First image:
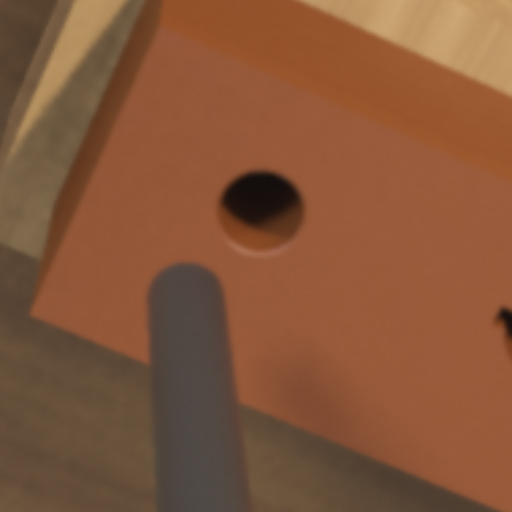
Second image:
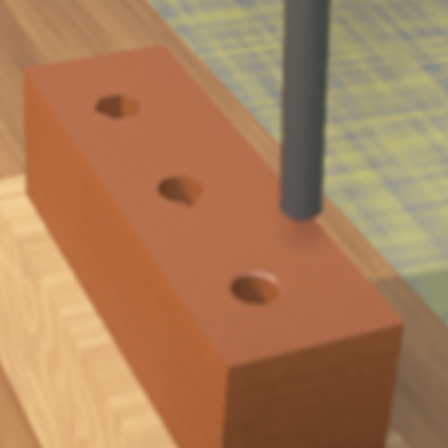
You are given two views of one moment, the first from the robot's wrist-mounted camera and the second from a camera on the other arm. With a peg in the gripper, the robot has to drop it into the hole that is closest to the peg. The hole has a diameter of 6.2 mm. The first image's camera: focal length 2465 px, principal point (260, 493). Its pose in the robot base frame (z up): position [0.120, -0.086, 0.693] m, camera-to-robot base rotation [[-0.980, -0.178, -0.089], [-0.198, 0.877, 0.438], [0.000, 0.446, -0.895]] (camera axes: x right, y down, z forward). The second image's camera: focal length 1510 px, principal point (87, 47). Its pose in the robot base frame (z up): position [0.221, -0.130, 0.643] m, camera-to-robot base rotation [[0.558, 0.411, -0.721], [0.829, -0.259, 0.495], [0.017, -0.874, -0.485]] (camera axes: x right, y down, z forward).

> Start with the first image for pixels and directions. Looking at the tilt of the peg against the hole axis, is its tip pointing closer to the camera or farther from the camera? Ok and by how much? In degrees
1° farther
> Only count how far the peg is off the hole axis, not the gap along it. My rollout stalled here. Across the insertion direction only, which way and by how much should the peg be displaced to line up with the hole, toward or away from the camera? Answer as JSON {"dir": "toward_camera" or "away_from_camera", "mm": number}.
{"dir": "toward_camera", "mm": 1.0}
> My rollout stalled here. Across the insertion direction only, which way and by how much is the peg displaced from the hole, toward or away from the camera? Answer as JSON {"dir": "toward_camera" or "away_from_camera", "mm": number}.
{"dir": "away_from_camera", "mm": 1.0}
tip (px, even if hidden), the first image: (185, 295)
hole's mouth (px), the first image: (260, 213)
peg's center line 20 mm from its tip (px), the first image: (195, 412)
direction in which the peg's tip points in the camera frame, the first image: [-0.06, -0.43, 0.90]
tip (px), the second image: (300, 213)
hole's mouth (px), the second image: (255, 288)
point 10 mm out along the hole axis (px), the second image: (261, 223)
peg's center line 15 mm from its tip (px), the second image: (304, 104)
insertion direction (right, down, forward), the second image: [-0.02, 0.87, 0.49]
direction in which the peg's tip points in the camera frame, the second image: [0.04, 0.89, 0.46]
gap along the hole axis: 13.8 mm
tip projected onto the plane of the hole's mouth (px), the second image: (291, 303)
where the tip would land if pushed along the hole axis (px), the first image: (190, 224)
